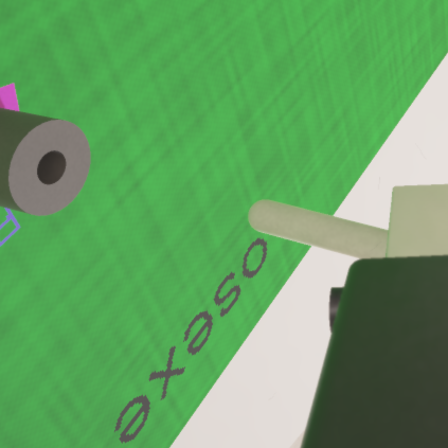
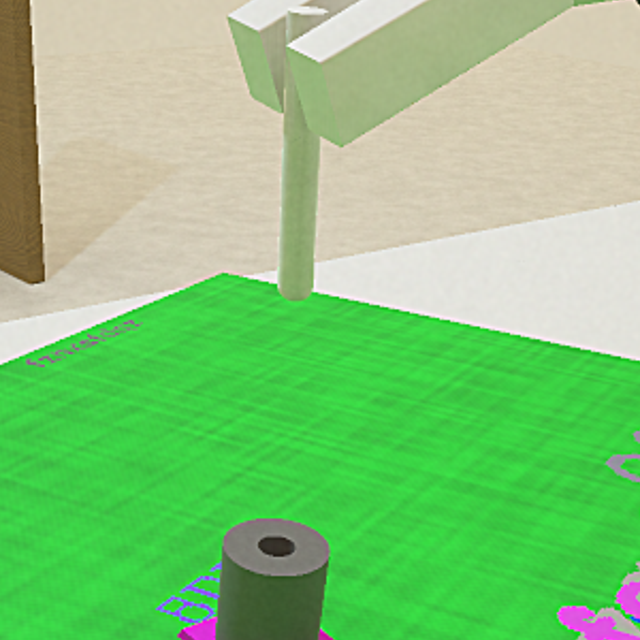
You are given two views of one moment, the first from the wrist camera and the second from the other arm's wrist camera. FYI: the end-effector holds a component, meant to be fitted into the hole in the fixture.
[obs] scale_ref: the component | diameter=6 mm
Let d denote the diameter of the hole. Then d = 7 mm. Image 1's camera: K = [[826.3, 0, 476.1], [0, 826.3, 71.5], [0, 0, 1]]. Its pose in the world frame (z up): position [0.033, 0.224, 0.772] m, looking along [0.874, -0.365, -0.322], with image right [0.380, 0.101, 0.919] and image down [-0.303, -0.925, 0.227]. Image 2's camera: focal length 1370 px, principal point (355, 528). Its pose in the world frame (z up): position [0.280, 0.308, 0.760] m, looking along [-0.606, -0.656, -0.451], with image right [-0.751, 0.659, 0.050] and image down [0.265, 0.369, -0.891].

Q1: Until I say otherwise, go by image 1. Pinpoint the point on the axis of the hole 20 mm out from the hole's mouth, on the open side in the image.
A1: (128, 184)
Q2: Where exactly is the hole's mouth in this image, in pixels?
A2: (51, 167)
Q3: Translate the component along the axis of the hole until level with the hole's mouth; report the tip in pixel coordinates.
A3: (57, 168)
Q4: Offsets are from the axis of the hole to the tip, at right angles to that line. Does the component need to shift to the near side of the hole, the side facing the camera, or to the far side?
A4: near
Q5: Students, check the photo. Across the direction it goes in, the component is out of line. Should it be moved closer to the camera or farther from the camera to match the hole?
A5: Closer
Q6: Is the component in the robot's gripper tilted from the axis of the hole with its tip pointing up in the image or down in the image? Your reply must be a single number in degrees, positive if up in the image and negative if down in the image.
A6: 2
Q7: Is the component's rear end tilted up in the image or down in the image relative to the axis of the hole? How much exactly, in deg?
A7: down, 2°
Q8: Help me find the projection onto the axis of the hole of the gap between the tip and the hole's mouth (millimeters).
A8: 48.0 mm
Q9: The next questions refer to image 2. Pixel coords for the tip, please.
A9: (294, 300)
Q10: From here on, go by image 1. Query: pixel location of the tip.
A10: (251, 212)
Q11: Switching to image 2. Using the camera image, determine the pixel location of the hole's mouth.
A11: (276, 546)
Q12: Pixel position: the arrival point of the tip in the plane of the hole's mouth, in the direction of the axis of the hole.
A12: (269, 546)
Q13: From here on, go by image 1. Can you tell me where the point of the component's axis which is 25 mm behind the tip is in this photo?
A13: (372, 244)
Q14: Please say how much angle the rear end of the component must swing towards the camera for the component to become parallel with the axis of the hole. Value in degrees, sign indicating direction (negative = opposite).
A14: 3
